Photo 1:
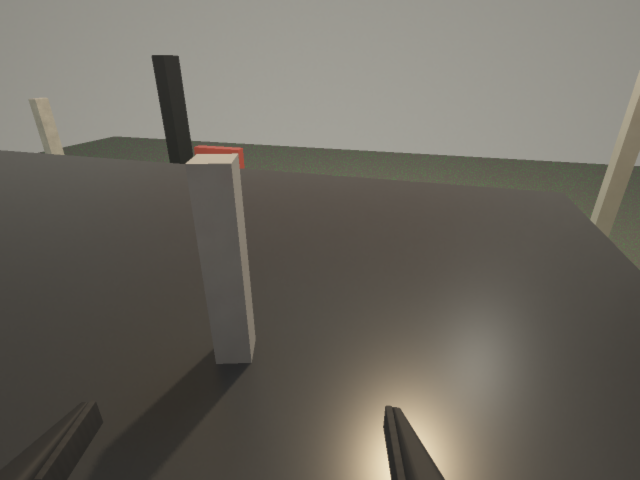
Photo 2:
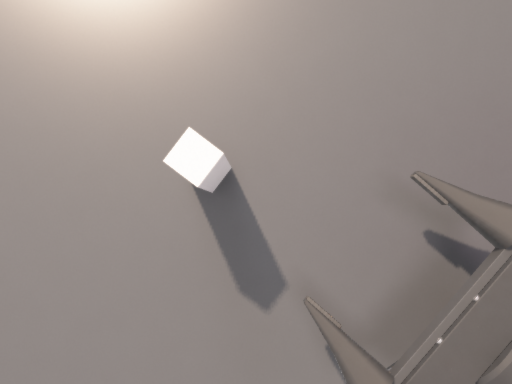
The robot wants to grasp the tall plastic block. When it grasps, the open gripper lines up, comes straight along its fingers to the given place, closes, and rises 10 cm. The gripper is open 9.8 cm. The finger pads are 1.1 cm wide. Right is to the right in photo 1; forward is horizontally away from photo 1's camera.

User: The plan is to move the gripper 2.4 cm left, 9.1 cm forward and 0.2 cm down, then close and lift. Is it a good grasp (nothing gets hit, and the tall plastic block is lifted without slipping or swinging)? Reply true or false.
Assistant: false
